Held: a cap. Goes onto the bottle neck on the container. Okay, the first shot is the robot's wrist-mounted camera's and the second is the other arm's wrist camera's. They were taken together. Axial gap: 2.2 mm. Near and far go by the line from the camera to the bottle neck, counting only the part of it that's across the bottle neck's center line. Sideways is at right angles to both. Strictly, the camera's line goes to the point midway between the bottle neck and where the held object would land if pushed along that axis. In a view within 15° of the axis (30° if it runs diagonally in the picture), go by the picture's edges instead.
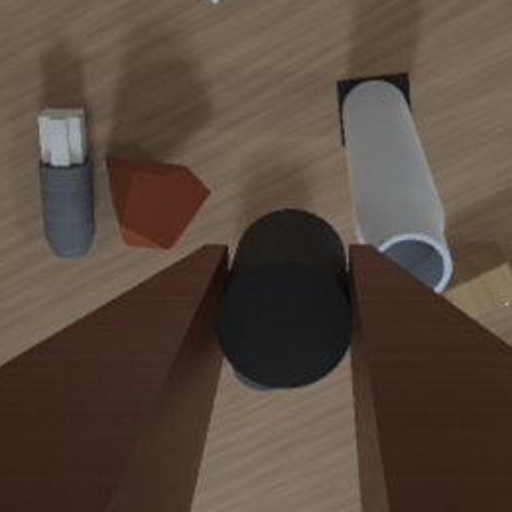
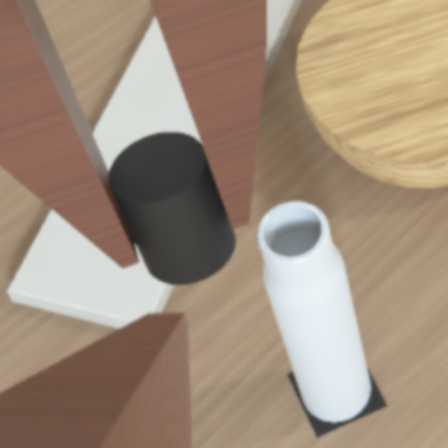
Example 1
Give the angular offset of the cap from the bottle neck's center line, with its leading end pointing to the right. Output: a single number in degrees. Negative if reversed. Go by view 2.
0
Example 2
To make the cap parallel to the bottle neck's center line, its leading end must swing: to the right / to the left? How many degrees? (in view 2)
0°
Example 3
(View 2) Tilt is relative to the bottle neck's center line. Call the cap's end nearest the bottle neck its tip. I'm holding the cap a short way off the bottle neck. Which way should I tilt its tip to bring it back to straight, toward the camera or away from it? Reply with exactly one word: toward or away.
away
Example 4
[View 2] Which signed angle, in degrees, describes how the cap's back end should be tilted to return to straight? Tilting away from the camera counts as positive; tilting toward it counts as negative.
-11°
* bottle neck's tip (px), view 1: (409, 269)
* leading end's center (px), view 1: (290, 262)
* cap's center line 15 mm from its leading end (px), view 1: (287, 292)
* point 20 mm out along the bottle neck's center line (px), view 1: (423, 331)
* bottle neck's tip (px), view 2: (292, 231)
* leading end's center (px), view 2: (190, 249)
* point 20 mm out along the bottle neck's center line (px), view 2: (279, 185)
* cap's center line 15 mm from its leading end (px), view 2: (173, 206)
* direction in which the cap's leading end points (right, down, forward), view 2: [0.15, 0.72, 0.68]
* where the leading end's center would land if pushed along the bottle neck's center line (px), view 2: (192, 254)
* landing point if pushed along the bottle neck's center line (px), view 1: (291, 255)
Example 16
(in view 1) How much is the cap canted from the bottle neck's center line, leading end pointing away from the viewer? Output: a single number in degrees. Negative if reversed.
11
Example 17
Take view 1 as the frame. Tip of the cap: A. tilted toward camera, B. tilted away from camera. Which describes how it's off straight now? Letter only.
B
